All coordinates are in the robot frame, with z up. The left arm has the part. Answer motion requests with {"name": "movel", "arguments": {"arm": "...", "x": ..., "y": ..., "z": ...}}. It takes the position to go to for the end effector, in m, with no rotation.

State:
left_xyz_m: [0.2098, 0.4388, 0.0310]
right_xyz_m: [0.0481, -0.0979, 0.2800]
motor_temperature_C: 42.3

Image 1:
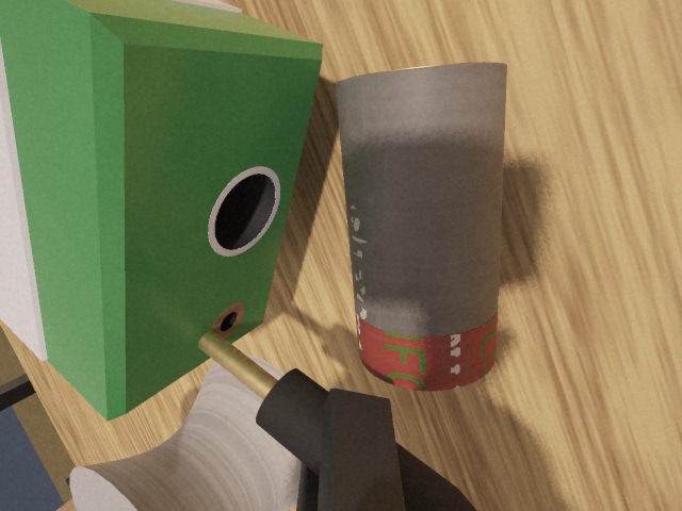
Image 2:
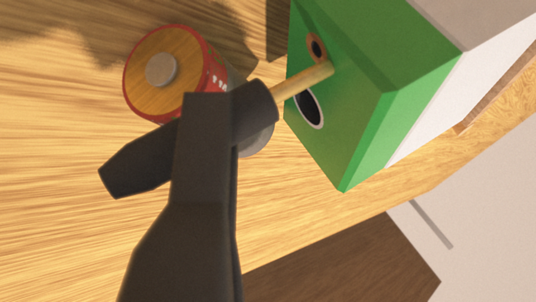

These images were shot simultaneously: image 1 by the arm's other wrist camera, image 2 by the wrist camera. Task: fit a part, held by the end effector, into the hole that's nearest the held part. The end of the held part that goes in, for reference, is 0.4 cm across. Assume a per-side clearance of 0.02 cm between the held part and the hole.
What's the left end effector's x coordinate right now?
0.2098 m
